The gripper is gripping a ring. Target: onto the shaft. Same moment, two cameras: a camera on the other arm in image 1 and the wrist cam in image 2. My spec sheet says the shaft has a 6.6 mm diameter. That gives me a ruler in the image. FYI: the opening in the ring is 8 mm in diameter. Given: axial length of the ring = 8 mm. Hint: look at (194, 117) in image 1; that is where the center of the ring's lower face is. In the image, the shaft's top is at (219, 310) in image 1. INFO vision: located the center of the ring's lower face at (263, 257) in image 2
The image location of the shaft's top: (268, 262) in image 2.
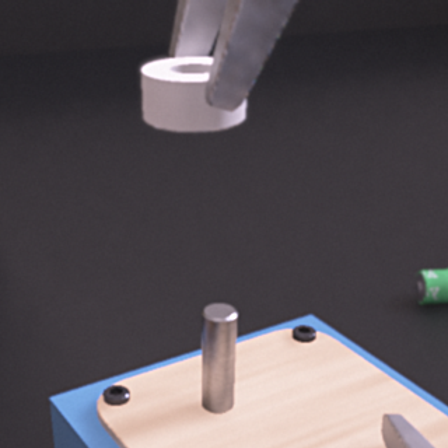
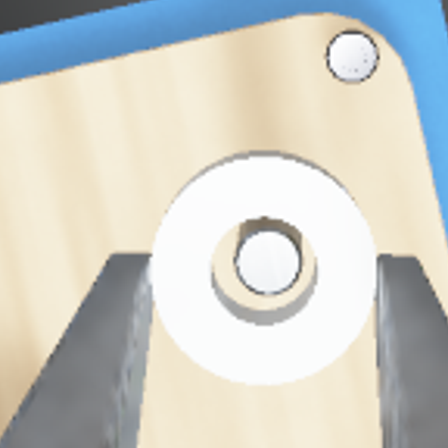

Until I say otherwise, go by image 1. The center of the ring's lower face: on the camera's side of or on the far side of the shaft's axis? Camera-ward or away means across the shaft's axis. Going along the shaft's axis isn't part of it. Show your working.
Leading end at (194, 117), shaft at (219, 310)
Gap along the axis ≈ 37.0 mm
Pushed straight on, it lands at (193, 315)
Its miss has a component of 4.7 px towards the camera
Scale that way ≈ 2.62 px/mm
Offset = 4.7 / 2.62 = 1.8 mm
Final answer: Camera's side
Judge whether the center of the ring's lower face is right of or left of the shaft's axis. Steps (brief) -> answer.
Leading end at (194, 117), shaft at (219, 310)
Gap along the axis ≈ 37.0 mm
Pushed straight on, it lands at (193, 315)
Its miss has a component of 26.0 px left
Scale that way ≈ 5.38 px/mm
Offset = 26.0 / 5.38 = 4.8 mm
Final answer: Left
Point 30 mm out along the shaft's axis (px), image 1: (222, 155)
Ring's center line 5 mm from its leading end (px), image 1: (194, 86)
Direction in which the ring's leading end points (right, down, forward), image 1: [0.02, 0.87, 0.50]
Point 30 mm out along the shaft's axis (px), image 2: (265, 311)
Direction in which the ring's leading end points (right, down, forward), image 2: [-0.01, -0.04, 1.00]
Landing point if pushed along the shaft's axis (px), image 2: (267, 207)
